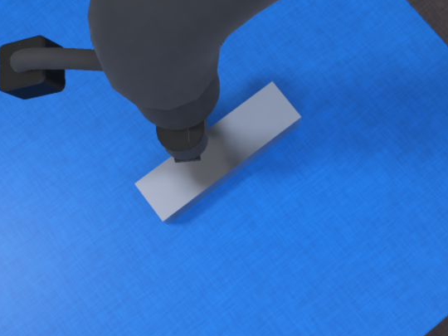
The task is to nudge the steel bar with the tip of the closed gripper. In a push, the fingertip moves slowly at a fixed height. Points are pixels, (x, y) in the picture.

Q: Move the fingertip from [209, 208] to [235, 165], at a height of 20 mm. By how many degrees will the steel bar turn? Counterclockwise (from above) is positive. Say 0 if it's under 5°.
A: 0
